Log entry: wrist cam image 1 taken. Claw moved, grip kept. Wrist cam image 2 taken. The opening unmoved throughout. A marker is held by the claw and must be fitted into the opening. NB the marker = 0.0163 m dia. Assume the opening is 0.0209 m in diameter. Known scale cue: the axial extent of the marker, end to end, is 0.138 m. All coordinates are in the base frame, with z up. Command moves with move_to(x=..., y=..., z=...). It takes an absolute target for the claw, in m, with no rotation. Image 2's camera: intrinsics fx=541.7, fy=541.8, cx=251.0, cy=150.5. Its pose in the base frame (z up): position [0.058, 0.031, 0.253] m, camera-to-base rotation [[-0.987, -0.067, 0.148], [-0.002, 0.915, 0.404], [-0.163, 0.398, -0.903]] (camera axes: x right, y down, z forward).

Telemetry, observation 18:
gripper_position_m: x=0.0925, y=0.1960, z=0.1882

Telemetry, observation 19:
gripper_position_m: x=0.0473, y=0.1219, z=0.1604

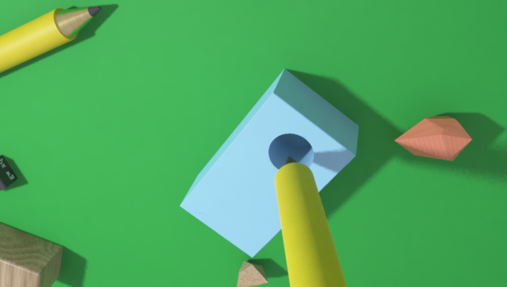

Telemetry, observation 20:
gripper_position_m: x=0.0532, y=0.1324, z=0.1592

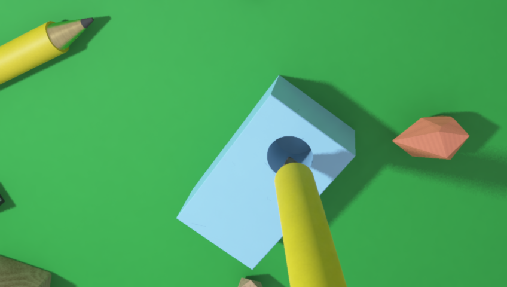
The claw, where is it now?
x=0.0532, y=0.1324, z=0.1592
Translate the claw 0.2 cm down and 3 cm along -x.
move_to(x=0.0232, y=0.1324, z=0.1572)
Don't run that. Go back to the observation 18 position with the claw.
move_to(x=0.0925, y=0.1960, z=0.1882)
